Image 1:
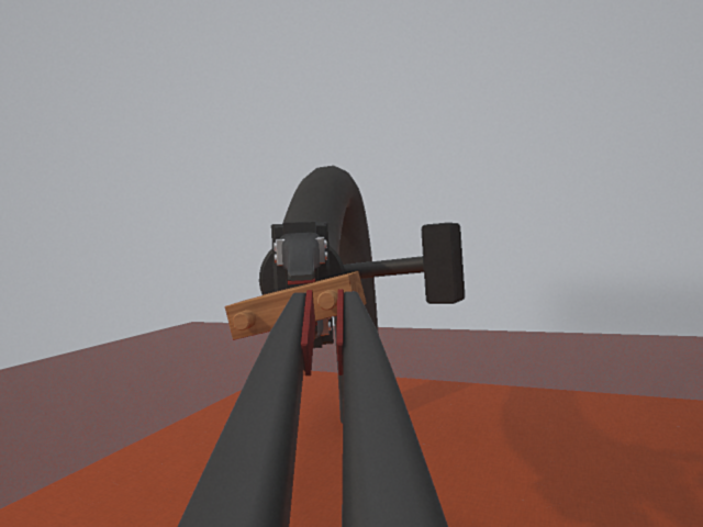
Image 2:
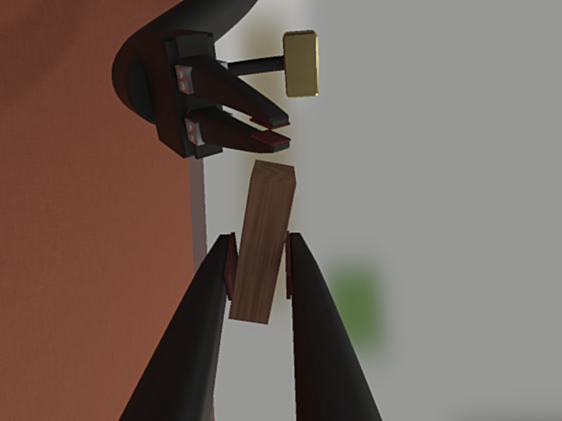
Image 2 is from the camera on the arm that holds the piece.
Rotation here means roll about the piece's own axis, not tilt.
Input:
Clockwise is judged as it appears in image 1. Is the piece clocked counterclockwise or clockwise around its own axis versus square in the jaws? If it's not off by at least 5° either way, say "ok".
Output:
Counterclockwise
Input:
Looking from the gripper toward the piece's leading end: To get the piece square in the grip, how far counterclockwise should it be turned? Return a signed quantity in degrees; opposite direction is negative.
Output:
+11.7
